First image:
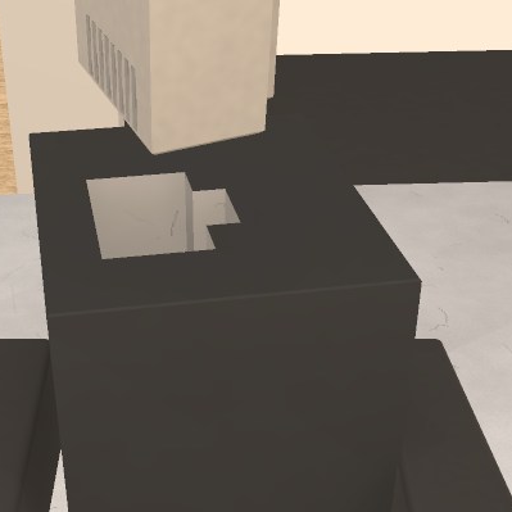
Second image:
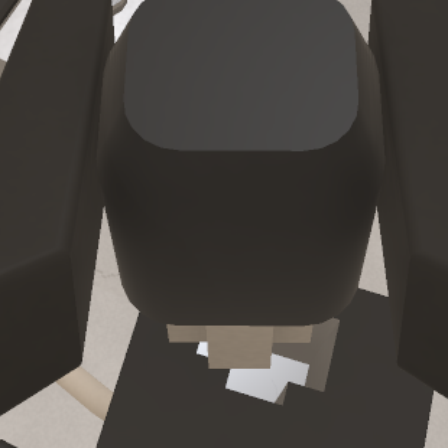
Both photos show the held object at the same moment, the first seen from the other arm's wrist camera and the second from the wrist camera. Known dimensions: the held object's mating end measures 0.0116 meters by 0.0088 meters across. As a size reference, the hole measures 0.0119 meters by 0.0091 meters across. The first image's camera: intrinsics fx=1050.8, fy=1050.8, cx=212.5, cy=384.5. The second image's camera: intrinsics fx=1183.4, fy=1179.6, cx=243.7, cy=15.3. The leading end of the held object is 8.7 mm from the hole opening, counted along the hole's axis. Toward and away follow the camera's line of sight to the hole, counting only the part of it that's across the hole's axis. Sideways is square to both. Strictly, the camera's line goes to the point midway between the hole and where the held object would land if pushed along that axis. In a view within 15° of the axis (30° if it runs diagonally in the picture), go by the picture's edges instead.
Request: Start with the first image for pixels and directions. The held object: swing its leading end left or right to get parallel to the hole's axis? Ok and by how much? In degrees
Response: 1° right
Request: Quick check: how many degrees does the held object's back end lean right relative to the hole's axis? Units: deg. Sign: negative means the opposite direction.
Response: +1
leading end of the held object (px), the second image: (239, 304)
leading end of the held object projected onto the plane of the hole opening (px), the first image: (171, 236)
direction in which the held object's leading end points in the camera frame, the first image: [-0.02, 0.74, 0.67]
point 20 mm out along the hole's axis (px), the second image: (311, 258)
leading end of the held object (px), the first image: (167, 98)
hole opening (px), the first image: (146, 212)
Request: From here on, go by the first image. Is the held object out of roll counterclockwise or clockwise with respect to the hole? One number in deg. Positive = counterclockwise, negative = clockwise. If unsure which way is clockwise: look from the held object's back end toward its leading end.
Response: +14
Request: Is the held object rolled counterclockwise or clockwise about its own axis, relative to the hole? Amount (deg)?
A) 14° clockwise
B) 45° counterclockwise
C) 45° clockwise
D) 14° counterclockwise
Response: D
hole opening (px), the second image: (269, 336)
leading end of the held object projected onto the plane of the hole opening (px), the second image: (226, 335)
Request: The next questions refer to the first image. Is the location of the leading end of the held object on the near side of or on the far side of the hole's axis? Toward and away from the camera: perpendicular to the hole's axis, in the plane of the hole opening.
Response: near side
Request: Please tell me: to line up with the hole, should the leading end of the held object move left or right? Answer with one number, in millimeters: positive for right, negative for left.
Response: -1.5
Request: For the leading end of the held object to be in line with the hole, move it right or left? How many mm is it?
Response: 1.5 mm left
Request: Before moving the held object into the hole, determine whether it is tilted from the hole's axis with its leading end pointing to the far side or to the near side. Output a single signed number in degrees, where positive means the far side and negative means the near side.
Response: +8
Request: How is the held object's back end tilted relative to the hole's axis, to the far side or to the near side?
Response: near side
